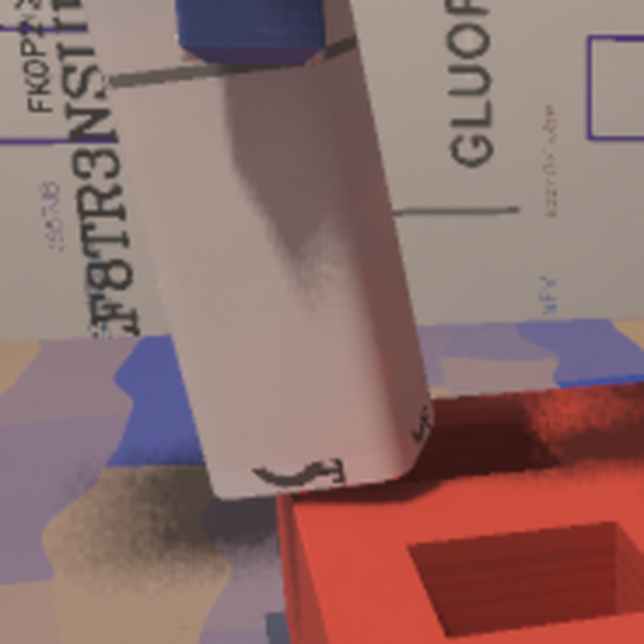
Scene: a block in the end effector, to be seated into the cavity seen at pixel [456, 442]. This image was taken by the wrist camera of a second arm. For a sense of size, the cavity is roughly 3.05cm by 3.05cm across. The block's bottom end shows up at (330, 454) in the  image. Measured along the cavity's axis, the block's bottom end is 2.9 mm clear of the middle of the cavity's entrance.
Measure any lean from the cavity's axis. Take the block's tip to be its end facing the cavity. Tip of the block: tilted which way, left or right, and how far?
8° to the right

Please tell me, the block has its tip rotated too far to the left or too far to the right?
Too far to the right.

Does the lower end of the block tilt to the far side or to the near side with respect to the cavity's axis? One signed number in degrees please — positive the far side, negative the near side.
0

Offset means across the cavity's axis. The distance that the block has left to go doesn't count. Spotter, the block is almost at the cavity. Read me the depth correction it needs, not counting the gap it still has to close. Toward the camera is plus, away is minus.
-11.7 mm

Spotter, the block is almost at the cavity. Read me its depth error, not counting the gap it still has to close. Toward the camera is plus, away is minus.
+11.7 mm

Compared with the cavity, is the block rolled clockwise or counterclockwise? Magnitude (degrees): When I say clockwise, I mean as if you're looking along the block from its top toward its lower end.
19° clockwise

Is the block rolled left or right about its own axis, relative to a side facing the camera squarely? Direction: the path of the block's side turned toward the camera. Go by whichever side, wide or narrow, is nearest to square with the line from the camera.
Left

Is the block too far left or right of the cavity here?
left

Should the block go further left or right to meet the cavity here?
right
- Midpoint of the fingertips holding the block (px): (244, 50)
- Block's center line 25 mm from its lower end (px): (293, 299)
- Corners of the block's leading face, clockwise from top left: (261, 432), (439, 411), (407, 479), (205, 503)
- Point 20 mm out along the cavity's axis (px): (452, 325)
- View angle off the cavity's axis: 71°
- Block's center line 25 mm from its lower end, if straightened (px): (318, 297)
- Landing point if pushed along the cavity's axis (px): (331, 472)
